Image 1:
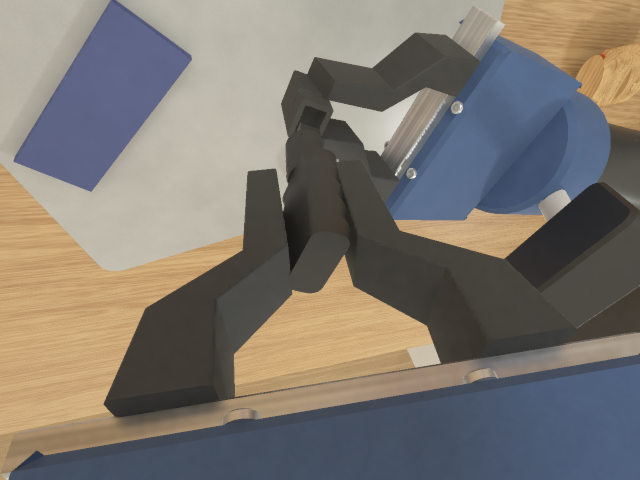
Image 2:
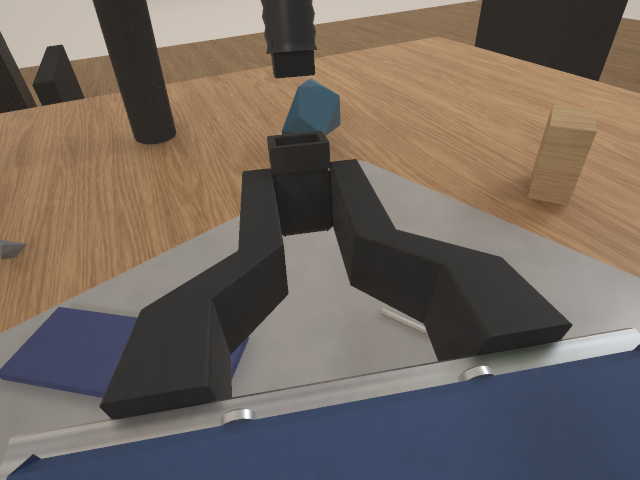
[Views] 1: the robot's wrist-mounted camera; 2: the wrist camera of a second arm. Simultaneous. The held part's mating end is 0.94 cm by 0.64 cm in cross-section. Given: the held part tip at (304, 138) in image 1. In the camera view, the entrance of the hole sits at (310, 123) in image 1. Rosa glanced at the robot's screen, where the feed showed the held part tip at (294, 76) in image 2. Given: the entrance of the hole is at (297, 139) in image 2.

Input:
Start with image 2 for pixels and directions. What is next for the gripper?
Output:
Swing the held part's back end 5° toward the camera, pivoting on its leading end. Move the held part 1 mm left and 5 mm toward the camera. Then push it straight in.
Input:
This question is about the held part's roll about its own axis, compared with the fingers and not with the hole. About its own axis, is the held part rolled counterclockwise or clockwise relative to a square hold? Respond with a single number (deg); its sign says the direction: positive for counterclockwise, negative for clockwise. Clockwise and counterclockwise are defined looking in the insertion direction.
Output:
-24
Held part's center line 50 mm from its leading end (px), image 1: (315, 254)
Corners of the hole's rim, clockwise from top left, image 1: (305, 105), (326, 112), (314, 139), (293, 133)
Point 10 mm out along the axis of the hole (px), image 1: (314, 139)
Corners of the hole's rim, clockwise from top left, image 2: (274, 137), (315, 133), (320, 141), (276, 145)
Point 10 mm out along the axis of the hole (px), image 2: (293, 96)
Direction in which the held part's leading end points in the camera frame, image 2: [0.07, 0.91, 0.41]
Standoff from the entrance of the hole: 14 mm
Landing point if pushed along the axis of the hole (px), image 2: (298, 134)
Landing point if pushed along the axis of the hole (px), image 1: (298, 116)
